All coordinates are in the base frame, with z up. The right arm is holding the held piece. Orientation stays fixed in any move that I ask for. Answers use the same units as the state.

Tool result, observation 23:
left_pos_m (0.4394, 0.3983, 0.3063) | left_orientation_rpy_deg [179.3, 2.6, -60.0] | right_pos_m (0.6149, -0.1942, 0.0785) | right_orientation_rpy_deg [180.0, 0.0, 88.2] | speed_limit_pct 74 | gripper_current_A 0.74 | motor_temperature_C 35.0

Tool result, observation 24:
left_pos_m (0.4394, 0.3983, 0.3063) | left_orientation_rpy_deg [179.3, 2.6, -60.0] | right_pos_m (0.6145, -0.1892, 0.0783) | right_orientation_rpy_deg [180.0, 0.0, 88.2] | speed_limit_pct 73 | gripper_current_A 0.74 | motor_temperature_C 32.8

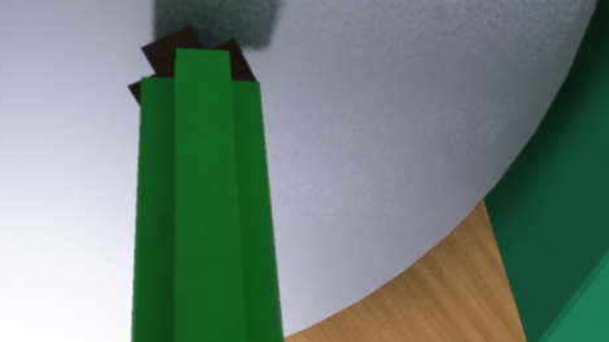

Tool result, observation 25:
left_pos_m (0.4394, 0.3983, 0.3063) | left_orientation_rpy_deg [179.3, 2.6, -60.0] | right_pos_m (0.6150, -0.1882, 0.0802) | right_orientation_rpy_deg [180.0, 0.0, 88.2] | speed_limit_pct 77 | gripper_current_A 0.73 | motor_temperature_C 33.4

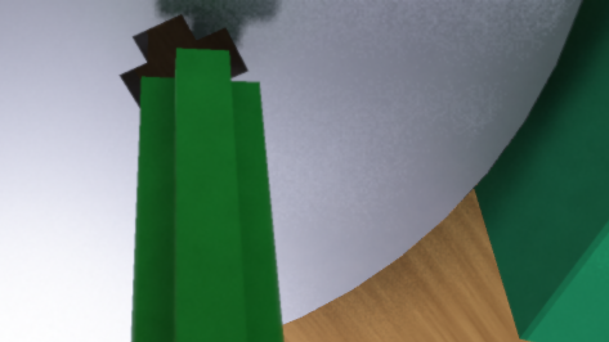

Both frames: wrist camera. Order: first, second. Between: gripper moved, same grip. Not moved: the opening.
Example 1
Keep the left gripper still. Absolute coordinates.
(0.4394, 0.3983, 0.3063)
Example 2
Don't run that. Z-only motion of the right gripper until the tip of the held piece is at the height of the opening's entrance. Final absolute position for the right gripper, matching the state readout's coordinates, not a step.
(0.6150, -0.1882, 0.0739)
